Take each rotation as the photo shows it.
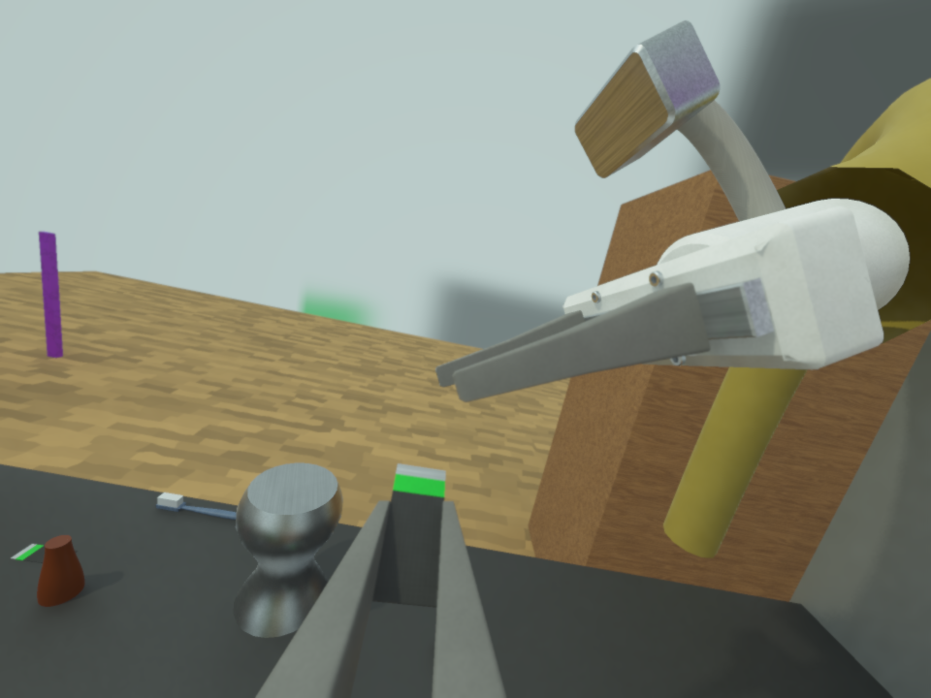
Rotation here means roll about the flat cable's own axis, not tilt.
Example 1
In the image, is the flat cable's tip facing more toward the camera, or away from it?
away
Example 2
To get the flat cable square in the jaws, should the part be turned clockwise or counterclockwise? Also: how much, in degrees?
counterclockwise, 12°
